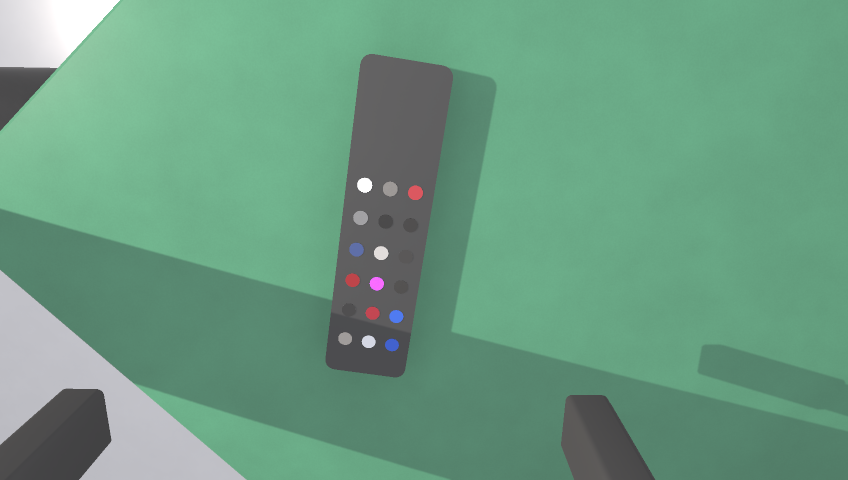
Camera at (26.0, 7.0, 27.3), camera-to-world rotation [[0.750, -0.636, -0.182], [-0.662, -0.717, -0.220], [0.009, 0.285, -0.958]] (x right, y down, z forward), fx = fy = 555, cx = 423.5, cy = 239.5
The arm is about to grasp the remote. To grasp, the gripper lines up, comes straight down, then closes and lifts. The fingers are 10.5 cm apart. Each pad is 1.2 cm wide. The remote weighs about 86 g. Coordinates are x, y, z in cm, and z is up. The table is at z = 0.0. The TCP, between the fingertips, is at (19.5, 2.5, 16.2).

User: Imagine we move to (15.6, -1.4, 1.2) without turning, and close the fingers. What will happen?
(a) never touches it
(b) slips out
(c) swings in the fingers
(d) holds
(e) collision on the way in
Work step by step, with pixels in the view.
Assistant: Open fingertips: (274, 339) and (476, 342)
Their height above the table: 1.2 cm
Way in: clear.
The fingers overlap it by 0.5 cm from their tips.
Width at the pads: 4.2 cm
Once gripped, the pads press on it about 5° from head-on.
Weight: about 86 g
Center of mass: (385, 225), 6.1 cm horizontally from the middle of where it's gripped
The pads can hold that.
Answer: d
